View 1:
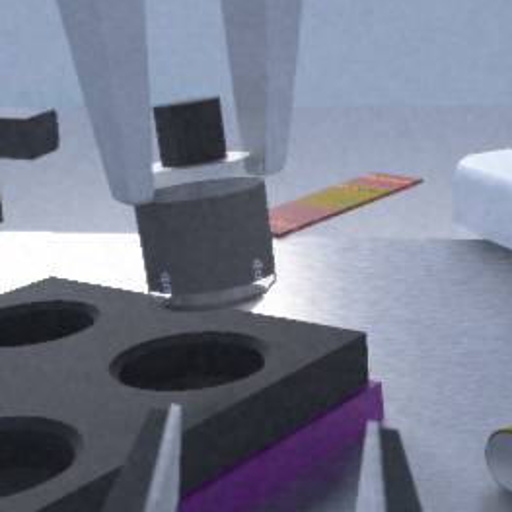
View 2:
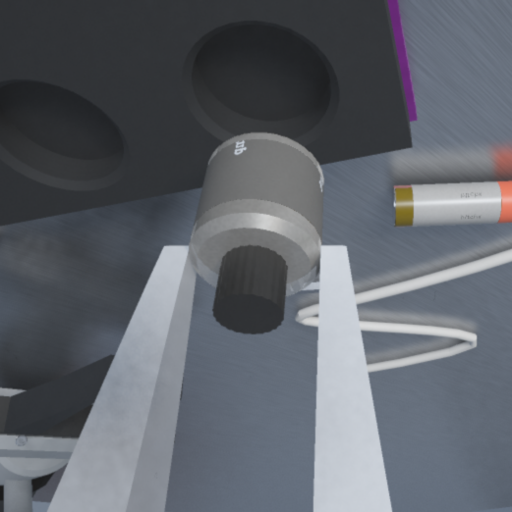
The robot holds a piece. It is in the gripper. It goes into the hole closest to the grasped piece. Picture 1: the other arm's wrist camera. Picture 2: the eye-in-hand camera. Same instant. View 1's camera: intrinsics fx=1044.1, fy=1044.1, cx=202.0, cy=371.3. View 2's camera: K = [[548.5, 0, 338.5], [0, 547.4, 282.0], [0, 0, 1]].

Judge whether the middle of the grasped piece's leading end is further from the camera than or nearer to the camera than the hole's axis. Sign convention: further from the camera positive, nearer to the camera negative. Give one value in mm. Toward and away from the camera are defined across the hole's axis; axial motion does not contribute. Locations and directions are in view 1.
-8.0

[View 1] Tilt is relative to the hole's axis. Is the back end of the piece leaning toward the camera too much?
No

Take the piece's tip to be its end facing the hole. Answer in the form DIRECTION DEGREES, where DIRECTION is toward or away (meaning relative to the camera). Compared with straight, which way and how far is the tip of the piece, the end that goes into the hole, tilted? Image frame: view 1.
toward 4

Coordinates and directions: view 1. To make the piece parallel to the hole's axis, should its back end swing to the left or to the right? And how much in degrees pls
Right, 3°

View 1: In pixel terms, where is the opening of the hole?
(190, 359)

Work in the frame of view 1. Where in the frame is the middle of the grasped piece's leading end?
(213, 296)

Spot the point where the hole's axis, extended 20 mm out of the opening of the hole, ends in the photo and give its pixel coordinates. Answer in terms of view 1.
(181, 273)

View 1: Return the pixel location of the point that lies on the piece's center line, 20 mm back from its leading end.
(200, 203)

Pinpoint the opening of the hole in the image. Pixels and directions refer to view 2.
(261, 94)

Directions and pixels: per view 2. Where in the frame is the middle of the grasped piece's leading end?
(266, 175)

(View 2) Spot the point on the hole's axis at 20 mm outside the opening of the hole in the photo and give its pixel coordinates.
(254, 153)

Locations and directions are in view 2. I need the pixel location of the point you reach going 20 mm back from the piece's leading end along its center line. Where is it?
(258, 236)

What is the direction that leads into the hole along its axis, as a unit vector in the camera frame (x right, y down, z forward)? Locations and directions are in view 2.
[0.00, -0.83, 0.56]

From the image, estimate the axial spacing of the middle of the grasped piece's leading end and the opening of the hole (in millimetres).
16.5 mm

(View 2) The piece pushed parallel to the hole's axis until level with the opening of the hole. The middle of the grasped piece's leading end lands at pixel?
(271, 128)

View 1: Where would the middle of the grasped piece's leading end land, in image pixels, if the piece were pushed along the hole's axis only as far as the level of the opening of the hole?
(220, 368)
